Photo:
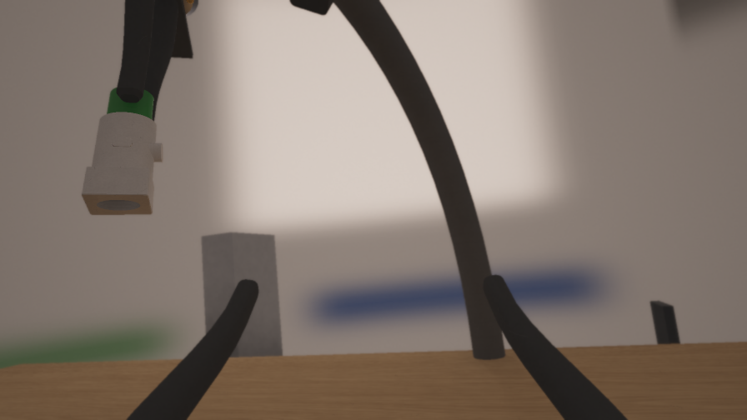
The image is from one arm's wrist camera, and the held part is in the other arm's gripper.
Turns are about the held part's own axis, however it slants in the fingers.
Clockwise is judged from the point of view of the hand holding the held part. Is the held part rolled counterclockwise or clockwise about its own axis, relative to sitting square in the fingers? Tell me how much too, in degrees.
Counterclockwise, 6°
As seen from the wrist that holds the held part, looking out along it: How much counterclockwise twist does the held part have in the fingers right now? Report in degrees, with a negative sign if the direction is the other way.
6
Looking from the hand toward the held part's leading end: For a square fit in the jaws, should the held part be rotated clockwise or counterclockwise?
Clockwise
